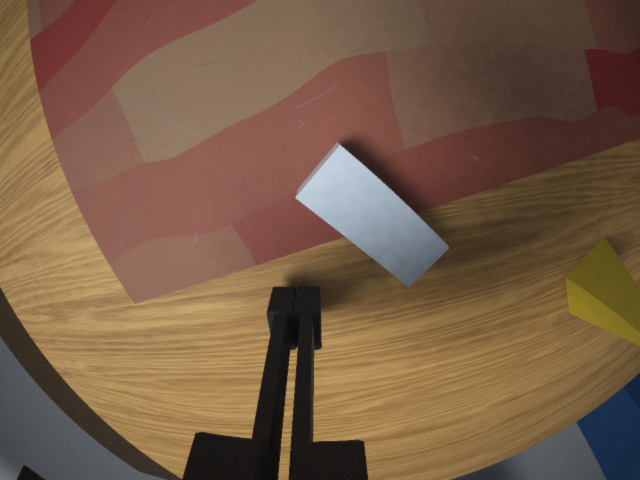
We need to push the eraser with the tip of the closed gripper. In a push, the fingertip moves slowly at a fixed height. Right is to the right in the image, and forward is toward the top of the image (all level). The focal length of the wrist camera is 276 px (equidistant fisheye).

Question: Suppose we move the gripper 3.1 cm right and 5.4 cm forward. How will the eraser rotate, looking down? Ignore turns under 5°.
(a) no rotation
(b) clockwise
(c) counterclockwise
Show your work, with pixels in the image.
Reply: The push goes from [297, 305] to [390, 165].
In the image, it goes mostly up.
The center of mass is at [376, 218].
The push's line passes left of the center of mass.
Pushing up, left of the center of mass, turns it clockwise.
Answer: b

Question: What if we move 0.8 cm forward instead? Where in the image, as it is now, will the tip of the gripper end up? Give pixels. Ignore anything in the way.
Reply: [296, 288]
